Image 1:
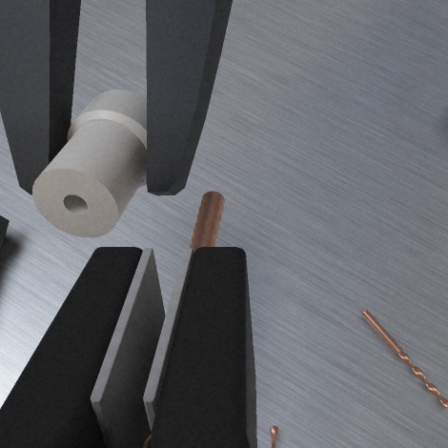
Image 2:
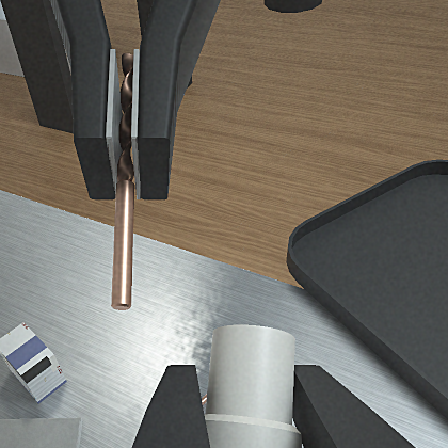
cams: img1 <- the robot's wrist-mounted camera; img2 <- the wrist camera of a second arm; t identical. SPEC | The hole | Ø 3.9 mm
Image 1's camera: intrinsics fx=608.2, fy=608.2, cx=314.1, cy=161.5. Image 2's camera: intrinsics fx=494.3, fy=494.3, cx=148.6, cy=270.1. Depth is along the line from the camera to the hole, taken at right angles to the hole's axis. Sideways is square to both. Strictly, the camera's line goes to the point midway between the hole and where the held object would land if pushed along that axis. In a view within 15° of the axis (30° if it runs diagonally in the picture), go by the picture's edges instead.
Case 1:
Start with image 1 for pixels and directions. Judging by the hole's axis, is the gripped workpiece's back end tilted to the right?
Yes
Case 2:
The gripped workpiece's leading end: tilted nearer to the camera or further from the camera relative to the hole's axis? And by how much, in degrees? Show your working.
If it were straight, the gripped workpiece would be seen about 41° from end-on
It's seen about 37° from end-on
Its back end leans 41 - 37 = 4° nearer to the camera, so its leading end points further from the camera
So: 4 deg further
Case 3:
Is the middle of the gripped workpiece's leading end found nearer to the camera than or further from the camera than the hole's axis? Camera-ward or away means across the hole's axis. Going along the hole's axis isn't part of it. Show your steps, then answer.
Image 1: leading end at (213, 199), hole at (75, 204)
Image 2: leading end at (121, 308), hole at (253, 336)
Let g be the gap along the axis, d the offset away from image 1's camera, and s the offset to the right in image 1
s ≈ 17.6 mm
In image 1 it looks -11.1 mm out along the axis: 0.73 g + 0.68 d - 0.08 s = -11.1
In image 2 it looks 2.7 mm out along the axis: 0.97 g - 0.23 d - 0.09 s = 2.7
Solving: g = 0.8 mm, d = -15.1 mm
So: Nearer
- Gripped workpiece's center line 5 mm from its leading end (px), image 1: (208, 219)
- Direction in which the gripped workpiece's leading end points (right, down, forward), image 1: [0.00, -0.54, 0.84]
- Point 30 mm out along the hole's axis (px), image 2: (263, 186)
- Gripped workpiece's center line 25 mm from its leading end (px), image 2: (125, 177)
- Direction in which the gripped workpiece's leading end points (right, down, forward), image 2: [-0.01, 0.94, -0.33]
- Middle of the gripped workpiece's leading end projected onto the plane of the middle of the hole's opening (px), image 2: (120, 313)
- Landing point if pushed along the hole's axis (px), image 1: (215, 195)
